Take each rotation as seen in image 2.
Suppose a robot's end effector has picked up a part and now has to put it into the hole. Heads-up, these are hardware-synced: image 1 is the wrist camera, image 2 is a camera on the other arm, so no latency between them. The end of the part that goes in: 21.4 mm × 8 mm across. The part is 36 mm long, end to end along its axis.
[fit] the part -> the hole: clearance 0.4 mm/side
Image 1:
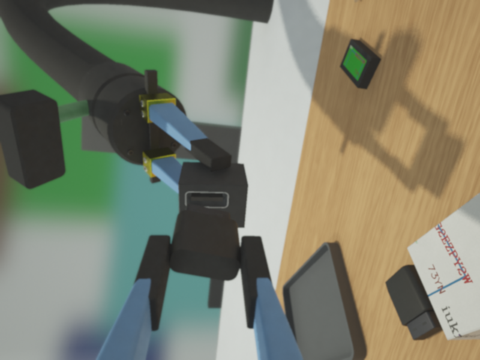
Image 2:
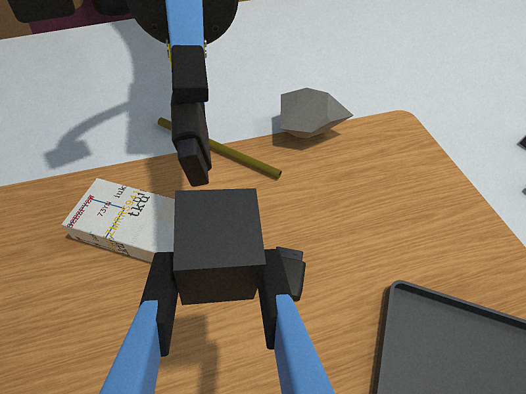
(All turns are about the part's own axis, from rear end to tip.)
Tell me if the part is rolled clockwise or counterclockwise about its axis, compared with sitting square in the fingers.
Counterclockwise

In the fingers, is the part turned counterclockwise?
Yes
